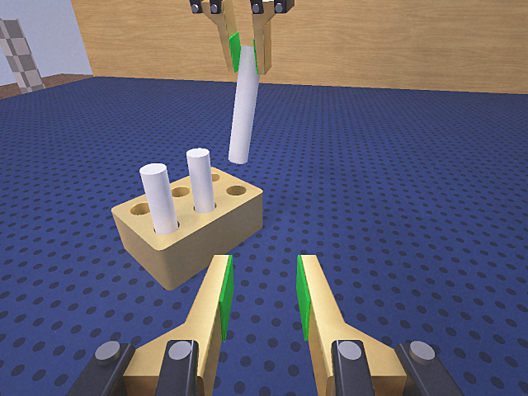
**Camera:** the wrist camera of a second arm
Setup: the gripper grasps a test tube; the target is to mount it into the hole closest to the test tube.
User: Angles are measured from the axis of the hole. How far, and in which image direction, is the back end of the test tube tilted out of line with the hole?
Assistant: 9.8° to the right

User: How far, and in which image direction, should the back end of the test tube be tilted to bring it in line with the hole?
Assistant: 9.8° to the left

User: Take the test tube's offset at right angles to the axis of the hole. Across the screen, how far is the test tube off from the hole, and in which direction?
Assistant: 3 mm to the right

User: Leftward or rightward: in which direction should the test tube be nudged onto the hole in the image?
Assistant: Leftward

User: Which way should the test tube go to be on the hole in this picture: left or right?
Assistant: left

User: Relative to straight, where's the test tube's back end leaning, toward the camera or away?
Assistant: It's leaning away from the camera.

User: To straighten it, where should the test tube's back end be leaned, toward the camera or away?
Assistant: It should be leaned toward the camera.
